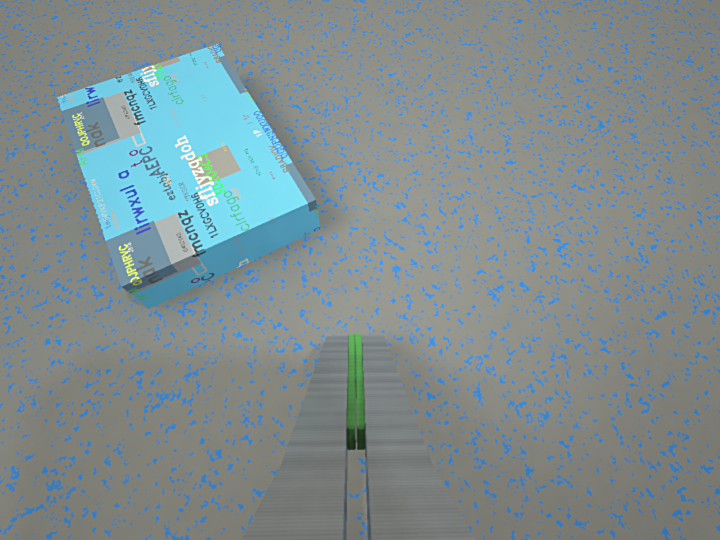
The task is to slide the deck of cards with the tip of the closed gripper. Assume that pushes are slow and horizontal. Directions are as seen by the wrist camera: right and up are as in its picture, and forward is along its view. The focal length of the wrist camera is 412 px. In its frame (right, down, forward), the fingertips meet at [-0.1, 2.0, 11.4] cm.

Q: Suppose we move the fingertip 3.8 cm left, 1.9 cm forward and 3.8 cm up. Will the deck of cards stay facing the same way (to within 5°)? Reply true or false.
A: true

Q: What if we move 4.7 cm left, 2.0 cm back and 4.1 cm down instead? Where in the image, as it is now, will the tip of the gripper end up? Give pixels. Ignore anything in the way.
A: [150, 538]

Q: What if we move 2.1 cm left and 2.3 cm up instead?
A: [280, 261]

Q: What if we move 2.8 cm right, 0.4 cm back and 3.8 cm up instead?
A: [461, 204]
